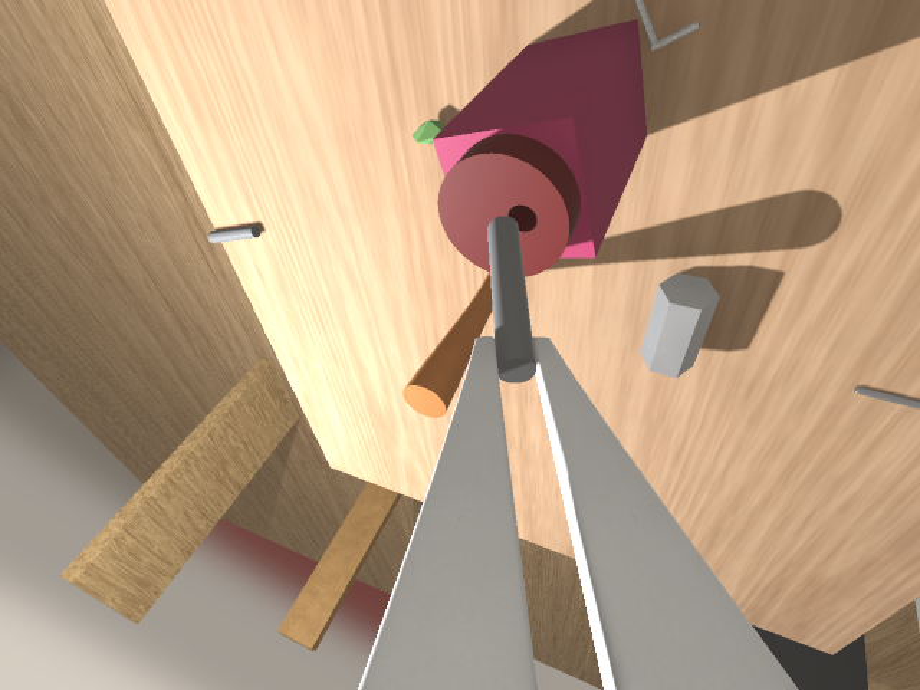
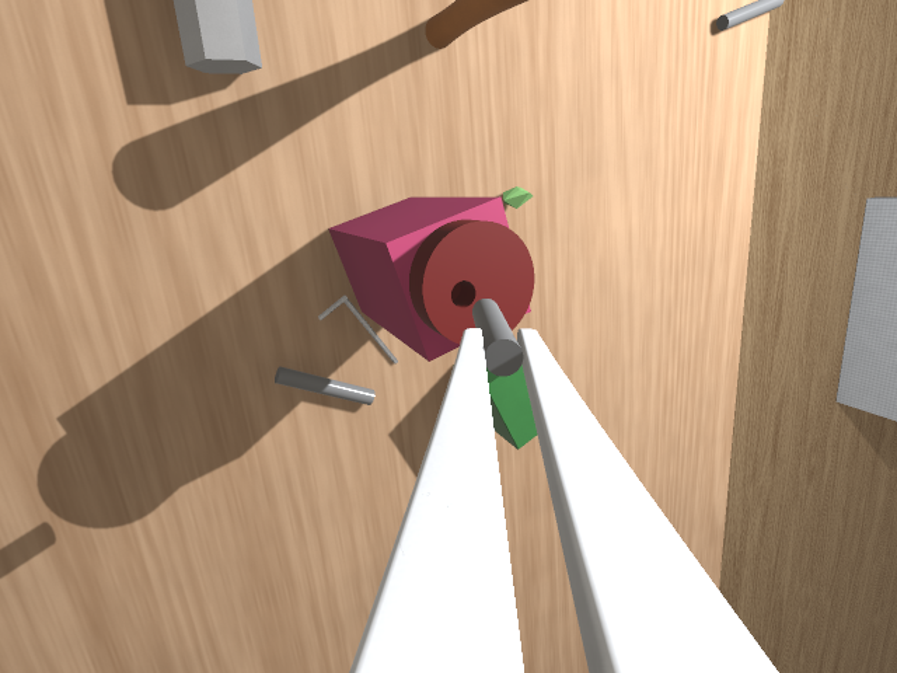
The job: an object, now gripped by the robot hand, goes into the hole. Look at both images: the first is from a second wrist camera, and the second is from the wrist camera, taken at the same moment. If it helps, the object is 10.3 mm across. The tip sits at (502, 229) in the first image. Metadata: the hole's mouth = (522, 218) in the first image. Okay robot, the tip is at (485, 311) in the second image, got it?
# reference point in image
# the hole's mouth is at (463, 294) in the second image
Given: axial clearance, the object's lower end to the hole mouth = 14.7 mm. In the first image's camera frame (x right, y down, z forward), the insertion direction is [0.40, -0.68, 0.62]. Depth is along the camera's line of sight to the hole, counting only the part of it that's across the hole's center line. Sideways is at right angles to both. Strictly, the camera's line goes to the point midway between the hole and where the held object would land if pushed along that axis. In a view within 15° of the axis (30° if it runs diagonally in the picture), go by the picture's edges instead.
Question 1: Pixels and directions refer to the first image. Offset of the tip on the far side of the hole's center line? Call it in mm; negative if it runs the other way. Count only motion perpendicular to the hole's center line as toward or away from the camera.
-3
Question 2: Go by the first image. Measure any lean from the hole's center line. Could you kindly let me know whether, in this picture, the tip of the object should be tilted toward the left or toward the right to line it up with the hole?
The tip should be tilted toward the right.
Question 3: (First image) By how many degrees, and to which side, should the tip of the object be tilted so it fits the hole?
22° to the right
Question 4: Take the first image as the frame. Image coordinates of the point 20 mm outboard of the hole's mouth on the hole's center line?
(502, 250)
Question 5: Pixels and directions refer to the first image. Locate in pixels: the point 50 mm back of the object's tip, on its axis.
(513, 339)
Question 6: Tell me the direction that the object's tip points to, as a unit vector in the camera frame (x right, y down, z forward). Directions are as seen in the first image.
[-0.01, -0.75, 0.66]
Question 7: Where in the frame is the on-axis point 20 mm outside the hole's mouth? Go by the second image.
(487, 303)
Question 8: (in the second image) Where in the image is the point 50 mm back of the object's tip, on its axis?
(499, 346)
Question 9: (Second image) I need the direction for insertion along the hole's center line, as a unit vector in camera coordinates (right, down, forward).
[-0.42, -0.24, 0.88]
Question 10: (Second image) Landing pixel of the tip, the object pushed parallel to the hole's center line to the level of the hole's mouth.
(468, 304)
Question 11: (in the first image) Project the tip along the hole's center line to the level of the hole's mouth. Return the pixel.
(517, 206)
